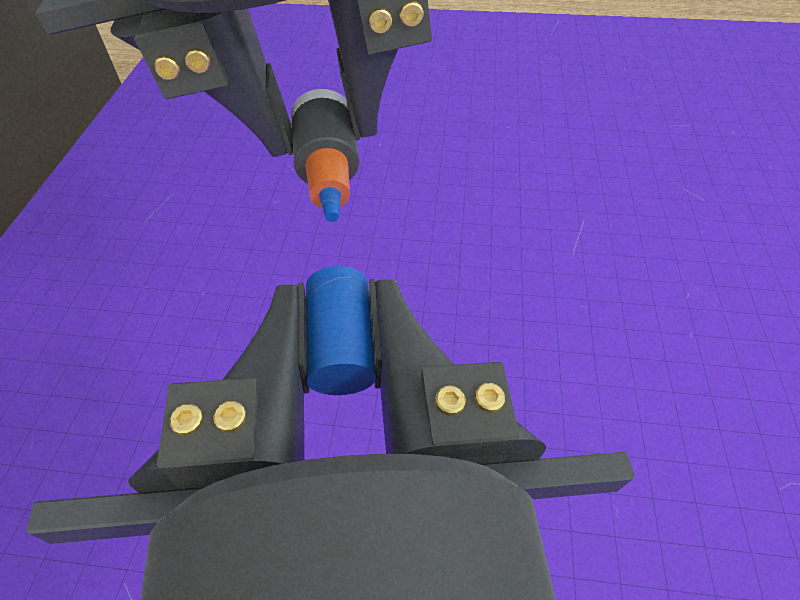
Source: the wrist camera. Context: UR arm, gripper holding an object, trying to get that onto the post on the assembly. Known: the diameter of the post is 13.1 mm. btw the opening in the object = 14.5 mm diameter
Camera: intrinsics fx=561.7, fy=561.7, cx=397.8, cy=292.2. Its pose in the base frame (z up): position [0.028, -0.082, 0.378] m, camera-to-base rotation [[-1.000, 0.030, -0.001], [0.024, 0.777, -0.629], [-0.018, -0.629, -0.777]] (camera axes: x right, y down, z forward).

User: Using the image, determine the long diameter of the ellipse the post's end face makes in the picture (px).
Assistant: 14

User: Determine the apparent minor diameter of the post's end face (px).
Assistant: 10

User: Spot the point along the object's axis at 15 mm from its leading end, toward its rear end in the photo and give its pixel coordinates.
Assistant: (339, 332)

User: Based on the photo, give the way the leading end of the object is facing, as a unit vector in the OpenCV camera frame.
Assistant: [-0.10, -0.81, 0.57]

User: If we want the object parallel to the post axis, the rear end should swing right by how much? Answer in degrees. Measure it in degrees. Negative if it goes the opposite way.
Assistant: 2

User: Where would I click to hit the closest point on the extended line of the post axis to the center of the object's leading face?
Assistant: (338, 280)

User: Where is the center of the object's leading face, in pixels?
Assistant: (336, 284)

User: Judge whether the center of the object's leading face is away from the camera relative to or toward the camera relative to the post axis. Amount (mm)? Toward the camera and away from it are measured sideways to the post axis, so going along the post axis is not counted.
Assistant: 1.7 mm away

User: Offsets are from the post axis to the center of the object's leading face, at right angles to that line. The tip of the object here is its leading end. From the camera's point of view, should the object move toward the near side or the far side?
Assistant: Toward the near side.

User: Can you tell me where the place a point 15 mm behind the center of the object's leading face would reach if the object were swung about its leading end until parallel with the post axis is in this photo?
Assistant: (341, 331)

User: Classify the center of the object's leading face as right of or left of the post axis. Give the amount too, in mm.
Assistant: 0.5 mm left

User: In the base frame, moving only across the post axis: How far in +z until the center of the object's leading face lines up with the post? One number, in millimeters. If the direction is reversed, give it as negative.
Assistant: 1.7

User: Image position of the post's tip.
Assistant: (332, 217)

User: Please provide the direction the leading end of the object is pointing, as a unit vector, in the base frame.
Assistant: [0.08, -0.99, 0.07]

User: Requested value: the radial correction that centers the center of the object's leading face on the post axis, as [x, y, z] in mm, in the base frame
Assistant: [-0.5, 0.0, 1.7]

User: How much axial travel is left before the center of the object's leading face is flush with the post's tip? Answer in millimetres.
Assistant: 23.0 mm

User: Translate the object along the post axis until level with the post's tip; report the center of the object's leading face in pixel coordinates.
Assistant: (330, 221)

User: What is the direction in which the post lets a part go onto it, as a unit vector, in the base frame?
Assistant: [0.12, -0.99, 0.05]

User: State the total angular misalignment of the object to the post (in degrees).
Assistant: 2
